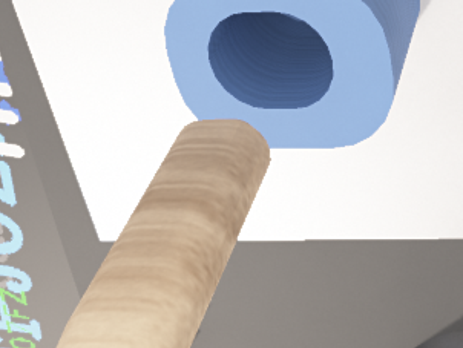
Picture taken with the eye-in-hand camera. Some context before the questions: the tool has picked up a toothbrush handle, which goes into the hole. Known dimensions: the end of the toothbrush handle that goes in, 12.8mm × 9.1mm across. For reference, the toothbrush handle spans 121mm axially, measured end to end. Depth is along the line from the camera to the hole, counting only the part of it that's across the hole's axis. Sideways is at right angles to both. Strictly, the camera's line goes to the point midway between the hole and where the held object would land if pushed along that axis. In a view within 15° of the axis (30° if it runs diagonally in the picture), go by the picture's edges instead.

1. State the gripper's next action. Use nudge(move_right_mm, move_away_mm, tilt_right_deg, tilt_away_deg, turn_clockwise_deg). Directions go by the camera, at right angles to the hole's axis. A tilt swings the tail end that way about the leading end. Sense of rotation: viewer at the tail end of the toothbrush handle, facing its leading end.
nudge(0.2, -1.7, 0, 0, 0)
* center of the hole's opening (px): (271, 61)
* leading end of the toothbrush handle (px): (231, 137)
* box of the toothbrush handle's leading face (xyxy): [203, 118, 258, 154]
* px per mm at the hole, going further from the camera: 5.8
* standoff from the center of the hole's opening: 22.0 mm
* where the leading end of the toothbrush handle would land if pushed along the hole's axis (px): (265, 70)
